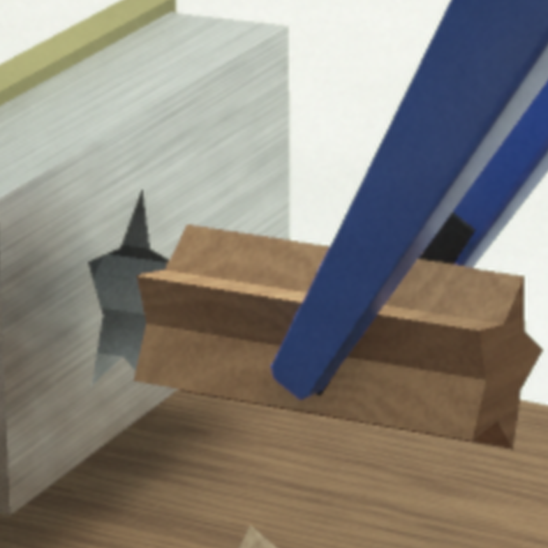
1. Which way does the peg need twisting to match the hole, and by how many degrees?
Counterclockwise, 6°

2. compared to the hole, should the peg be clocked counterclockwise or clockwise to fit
counterclockwise

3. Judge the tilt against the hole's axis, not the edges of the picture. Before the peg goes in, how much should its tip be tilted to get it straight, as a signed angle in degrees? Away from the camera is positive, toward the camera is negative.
-3°

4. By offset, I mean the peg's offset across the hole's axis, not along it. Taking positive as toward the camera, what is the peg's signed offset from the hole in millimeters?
+7.9 mm

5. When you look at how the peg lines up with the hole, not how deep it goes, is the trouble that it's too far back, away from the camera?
No

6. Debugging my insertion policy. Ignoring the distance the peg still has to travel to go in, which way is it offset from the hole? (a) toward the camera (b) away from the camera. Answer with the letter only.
a

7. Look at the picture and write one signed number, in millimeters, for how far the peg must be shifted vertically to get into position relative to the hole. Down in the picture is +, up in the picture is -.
-1.8 mm

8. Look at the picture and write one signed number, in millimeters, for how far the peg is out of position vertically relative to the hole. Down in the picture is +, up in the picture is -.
+1.8 mm

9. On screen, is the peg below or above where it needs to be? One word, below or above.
below
